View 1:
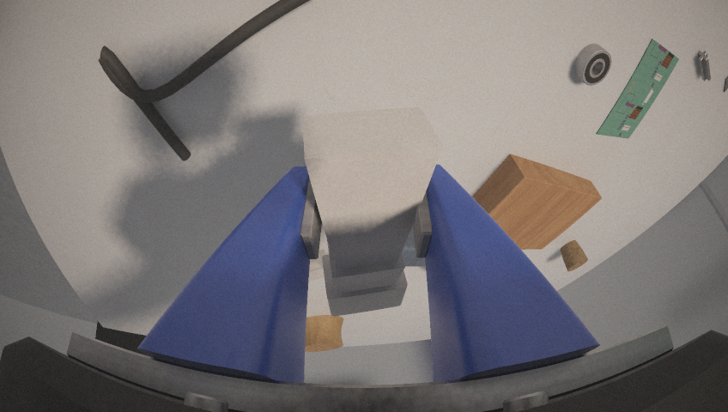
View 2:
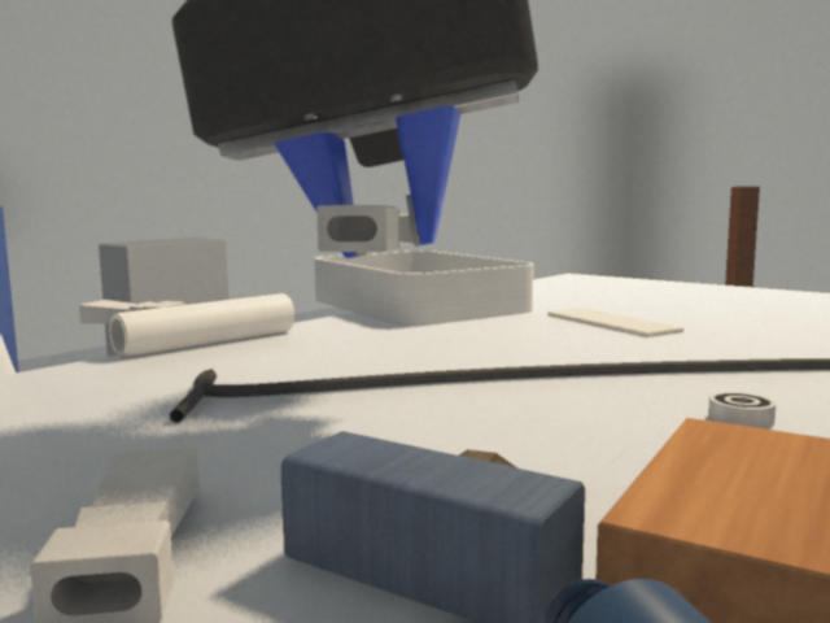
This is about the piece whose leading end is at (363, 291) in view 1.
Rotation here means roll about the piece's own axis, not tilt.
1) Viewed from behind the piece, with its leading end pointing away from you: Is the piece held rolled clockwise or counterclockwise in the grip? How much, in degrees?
Counterclockwise, 10°
